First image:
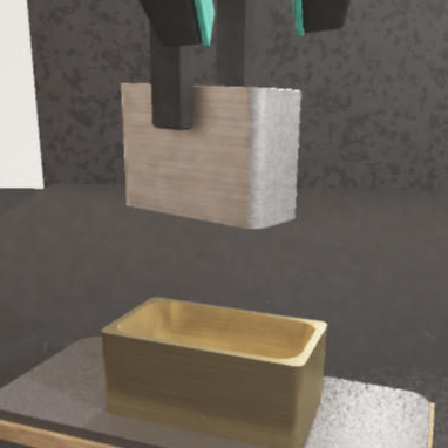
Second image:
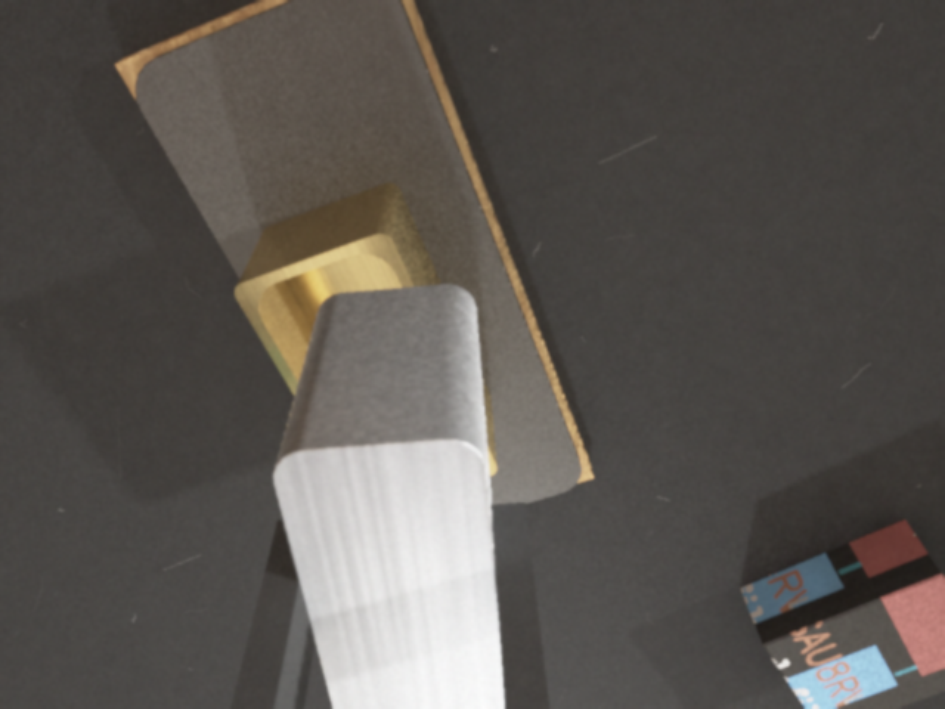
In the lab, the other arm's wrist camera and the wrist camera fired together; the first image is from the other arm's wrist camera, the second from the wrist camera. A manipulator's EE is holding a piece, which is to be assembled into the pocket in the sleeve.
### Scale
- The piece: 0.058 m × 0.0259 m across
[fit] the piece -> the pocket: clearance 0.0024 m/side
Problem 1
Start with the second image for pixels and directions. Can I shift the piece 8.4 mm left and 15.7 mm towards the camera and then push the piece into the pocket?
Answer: Not yet. That move goes the wrong way. Turn the piece 16.2° counterclockwise, as seen from its rear end. Move the piece 8.4 mm left and 15.7 mm away from the camera. Then slide it straight in.
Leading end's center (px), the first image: (208, 210)
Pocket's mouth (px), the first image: (217, 327)
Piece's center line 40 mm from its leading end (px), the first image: (208, 88)
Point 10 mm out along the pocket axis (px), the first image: (218, 299)
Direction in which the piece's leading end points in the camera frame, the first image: [-0.04, 0.95, 0.30]
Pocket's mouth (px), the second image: (375, 387)
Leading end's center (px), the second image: (413, 432)
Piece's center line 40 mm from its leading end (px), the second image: (403, 609)
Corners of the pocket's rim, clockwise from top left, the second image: (246, 293), (381, 244), (487, 468), (370, 504)
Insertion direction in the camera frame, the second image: [-0.03, -0.53, 0.85]
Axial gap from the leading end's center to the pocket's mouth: 35.8 mm
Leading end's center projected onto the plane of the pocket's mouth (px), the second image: (419, 331)
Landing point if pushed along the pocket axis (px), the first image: (208, 308)
